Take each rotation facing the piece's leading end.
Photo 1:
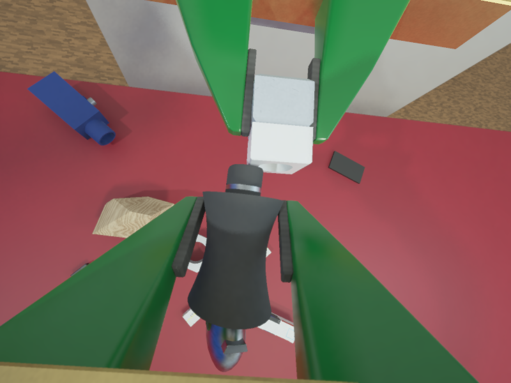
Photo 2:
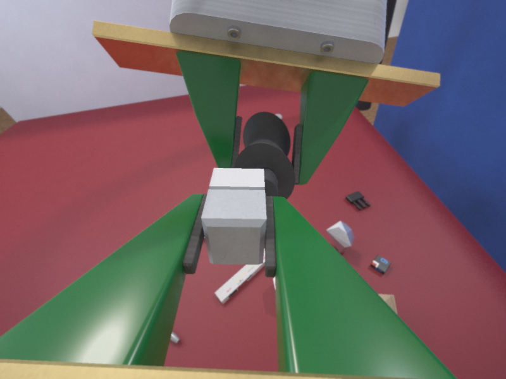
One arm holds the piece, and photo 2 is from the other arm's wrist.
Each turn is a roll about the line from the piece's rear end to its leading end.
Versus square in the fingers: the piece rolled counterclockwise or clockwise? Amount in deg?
21.9° counterclockwise
